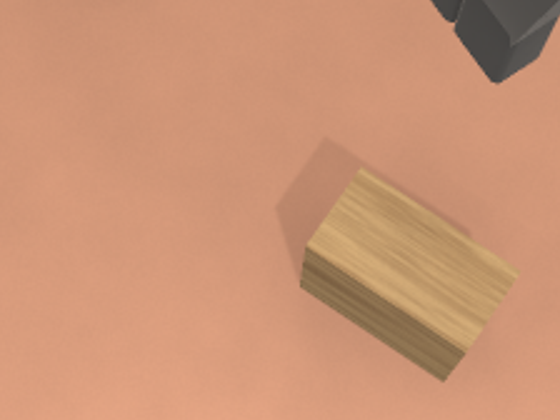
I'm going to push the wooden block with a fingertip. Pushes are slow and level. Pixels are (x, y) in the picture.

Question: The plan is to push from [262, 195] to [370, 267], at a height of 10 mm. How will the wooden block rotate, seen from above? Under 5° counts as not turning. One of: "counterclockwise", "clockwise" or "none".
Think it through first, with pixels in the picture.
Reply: In the picture, it goes mostly right.
The center of mass is at [404, 279]. Projected to the push's height, it's at [400, 287].
The push's line passes through the center of mass.
Pushing right, through the center of mass, slides it with almost no turn.
Answer: none
